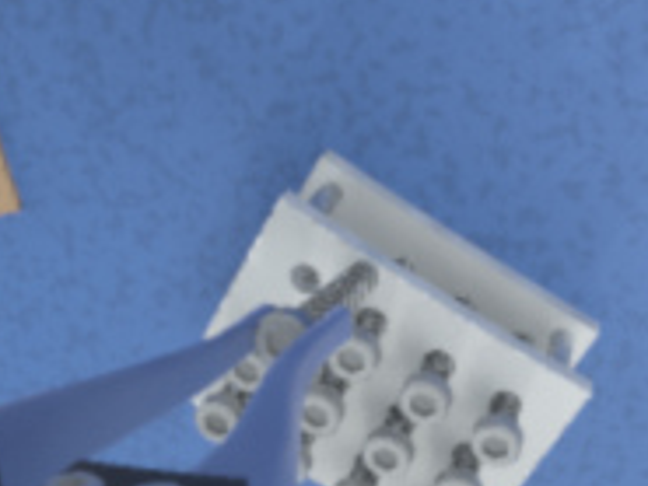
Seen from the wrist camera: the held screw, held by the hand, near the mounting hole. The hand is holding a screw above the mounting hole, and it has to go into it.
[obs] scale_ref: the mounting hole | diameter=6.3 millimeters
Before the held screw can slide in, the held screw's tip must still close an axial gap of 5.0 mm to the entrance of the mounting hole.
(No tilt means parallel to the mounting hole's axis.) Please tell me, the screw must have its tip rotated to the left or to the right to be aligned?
To the left.
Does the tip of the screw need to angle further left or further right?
Further left
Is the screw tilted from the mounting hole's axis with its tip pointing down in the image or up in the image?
down
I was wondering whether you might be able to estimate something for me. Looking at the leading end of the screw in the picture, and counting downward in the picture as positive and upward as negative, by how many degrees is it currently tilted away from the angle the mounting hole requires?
+9°
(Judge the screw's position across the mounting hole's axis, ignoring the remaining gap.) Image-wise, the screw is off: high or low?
High
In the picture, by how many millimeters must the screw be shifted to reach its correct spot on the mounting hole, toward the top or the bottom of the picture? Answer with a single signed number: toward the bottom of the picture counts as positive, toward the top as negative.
+3 mm
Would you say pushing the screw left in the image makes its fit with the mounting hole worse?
No
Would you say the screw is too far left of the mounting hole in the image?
No
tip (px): [364, 276]
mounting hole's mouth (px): [305, 279]
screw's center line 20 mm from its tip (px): [327, 306]
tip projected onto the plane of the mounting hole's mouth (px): [371, 265]
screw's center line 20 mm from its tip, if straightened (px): [332, 325]
